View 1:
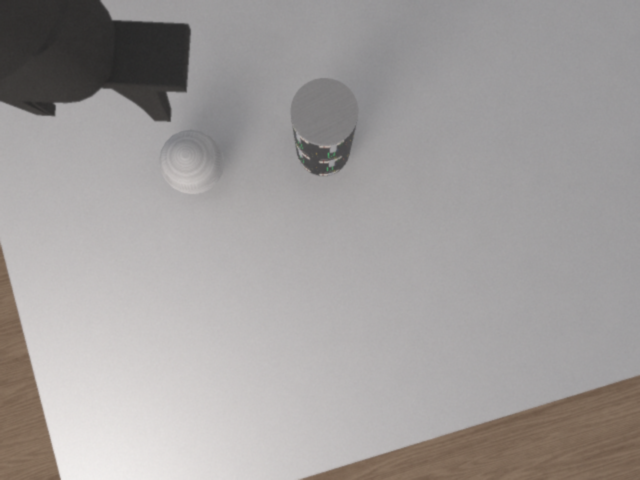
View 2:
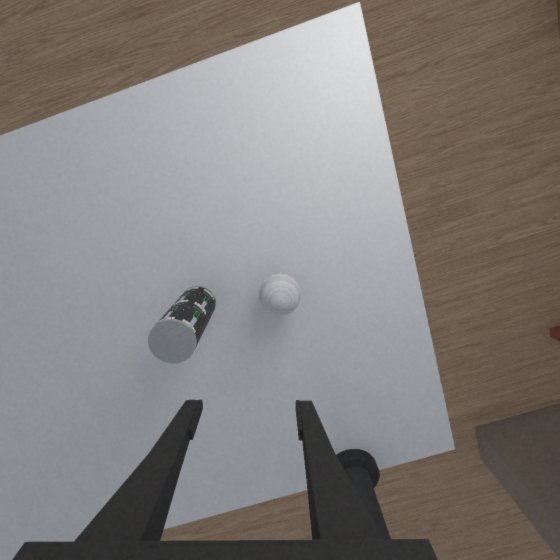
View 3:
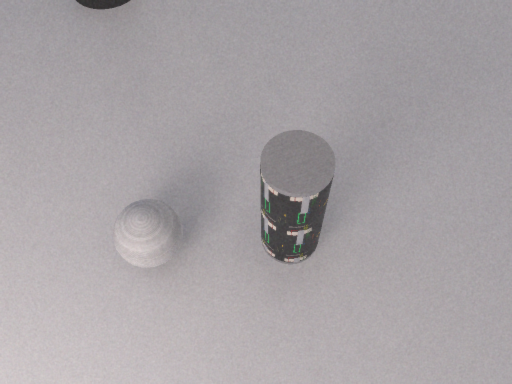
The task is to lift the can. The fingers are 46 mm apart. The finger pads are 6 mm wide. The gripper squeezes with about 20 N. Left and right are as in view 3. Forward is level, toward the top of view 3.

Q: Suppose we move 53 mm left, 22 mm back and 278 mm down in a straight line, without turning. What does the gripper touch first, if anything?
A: Nothing
